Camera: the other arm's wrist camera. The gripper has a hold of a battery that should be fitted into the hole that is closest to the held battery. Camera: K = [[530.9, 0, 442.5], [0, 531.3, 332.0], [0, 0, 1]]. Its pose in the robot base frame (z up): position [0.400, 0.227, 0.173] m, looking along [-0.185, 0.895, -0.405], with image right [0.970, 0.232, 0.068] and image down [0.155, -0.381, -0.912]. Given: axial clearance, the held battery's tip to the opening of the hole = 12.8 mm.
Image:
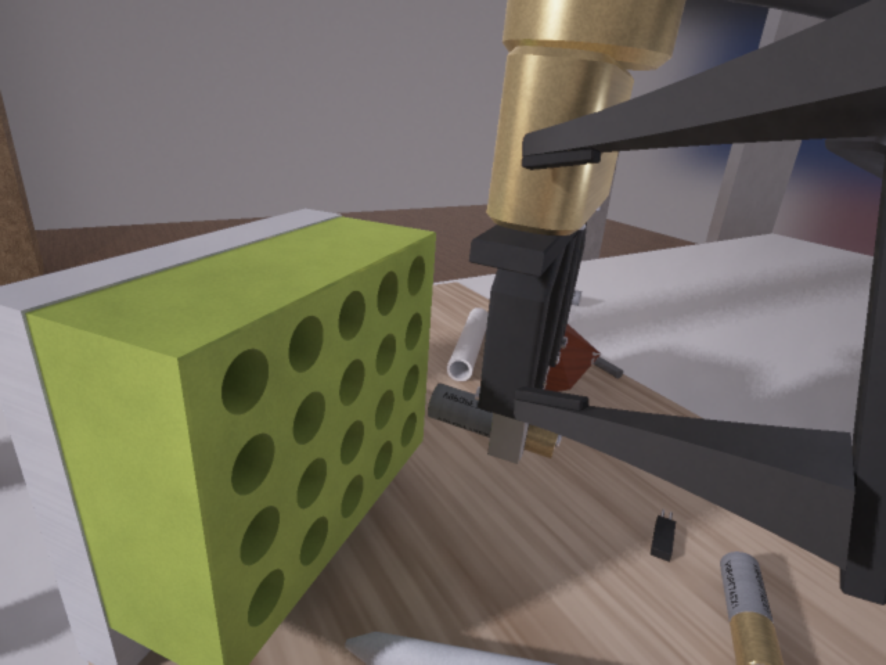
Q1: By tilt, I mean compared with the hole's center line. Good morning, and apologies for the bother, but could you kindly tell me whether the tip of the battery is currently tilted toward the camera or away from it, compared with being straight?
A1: Toward

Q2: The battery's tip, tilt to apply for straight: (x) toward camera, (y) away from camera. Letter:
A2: y

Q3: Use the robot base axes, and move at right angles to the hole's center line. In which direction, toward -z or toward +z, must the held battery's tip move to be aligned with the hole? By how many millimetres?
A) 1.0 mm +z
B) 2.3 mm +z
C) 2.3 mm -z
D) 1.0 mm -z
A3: A

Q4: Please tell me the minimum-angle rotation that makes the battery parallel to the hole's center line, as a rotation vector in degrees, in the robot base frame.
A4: [-1, -5, -3]

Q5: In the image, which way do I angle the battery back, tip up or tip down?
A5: Tip down

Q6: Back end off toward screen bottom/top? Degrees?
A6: Toward screen bottom, 3°

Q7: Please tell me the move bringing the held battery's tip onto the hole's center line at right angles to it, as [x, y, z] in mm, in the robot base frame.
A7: [0.9, 6.1, 1.0]

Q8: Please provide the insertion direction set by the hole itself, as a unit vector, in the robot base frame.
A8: [-0.99, 0.15, 0.00]

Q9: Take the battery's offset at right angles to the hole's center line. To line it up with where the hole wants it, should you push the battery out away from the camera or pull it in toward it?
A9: Push out
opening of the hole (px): (411, 382)
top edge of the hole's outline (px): (416, 364)
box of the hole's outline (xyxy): [402, 364, 419, 401]
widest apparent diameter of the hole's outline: 38 px
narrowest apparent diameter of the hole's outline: 13 px
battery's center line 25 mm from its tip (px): (493, 419)
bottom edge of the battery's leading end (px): (428, 416)
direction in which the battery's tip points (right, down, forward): [-0.93, -0.28, 0.24]
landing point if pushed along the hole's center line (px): (404, 391)
